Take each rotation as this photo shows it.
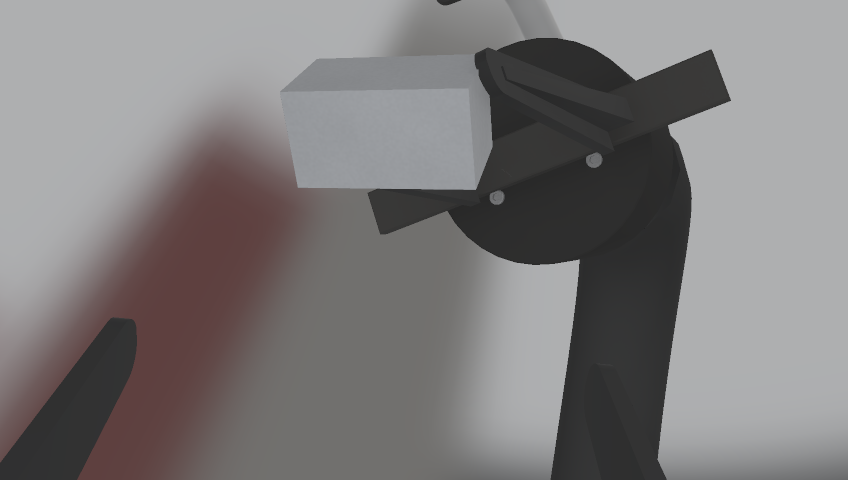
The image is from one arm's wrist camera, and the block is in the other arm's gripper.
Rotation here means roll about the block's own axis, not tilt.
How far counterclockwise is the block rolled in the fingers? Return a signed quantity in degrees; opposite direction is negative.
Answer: -23
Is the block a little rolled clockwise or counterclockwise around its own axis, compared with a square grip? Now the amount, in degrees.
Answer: 23° clockwise
